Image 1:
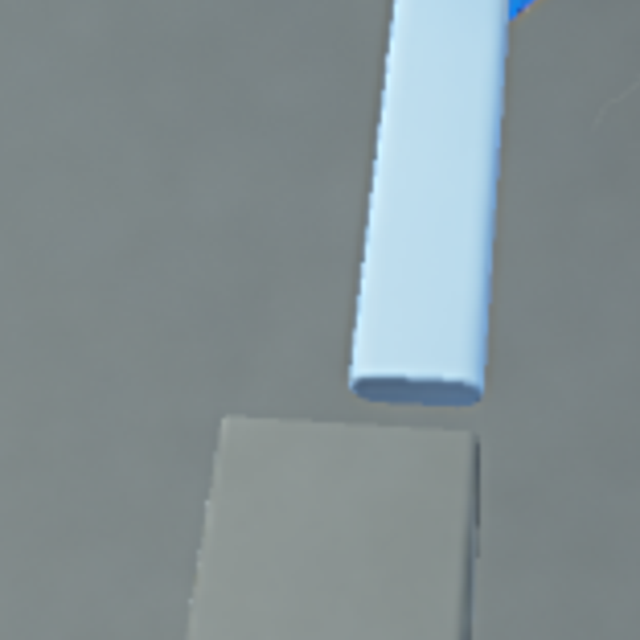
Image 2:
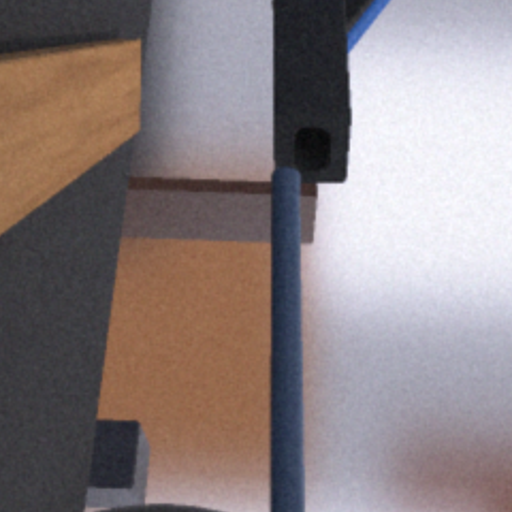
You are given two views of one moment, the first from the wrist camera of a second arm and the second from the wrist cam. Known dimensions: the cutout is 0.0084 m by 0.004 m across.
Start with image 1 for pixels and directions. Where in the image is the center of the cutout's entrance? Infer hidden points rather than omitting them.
(353, 467)
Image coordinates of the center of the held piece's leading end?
(415, 391)
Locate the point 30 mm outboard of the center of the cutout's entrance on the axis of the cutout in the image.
(401, 45)
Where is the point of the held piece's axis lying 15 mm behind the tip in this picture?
(435, 181)
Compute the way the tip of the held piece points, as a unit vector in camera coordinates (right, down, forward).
[-0.13, 0.77, -0.63]
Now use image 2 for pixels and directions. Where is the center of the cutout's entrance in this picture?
(311, 150)
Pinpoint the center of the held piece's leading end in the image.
(285, 186)
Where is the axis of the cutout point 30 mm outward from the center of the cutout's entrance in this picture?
(318, 404)
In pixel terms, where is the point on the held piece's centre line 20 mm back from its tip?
(286, 360)
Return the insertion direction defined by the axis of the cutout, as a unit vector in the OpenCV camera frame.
[-0.01, -0.80, 0.60]
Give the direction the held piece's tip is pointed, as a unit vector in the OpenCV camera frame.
[-0.01, -0.80, 0.60]
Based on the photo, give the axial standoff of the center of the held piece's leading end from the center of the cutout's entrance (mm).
6.7
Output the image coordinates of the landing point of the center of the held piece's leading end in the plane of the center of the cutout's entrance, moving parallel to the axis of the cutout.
(285, 136)
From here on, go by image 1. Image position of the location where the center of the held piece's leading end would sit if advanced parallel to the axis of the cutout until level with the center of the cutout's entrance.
(405, 499)
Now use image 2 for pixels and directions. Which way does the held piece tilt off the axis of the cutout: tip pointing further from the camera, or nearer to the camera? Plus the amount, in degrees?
0°
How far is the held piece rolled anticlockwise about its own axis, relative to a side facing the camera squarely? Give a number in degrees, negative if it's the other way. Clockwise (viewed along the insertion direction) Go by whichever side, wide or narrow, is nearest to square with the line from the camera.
0
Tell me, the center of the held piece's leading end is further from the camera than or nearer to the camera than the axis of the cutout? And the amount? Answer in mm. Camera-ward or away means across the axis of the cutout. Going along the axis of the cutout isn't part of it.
2.7 mm nearer
